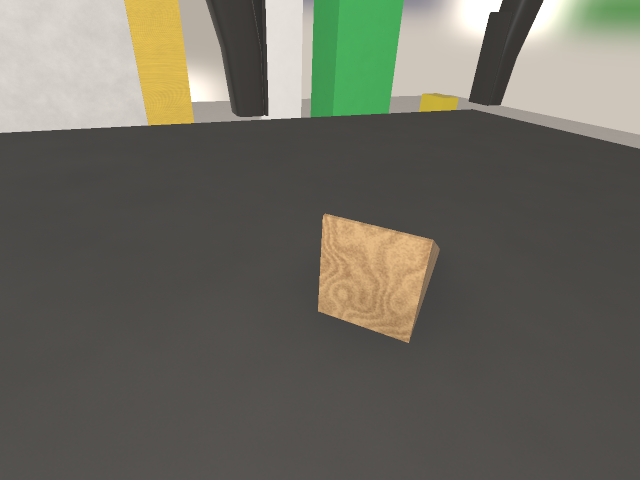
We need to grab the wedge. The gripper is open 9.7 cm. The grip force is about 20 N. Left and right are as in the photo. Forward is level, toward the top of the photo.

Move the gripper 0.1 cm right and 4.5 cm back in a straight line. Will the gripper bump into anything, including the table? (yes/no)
no
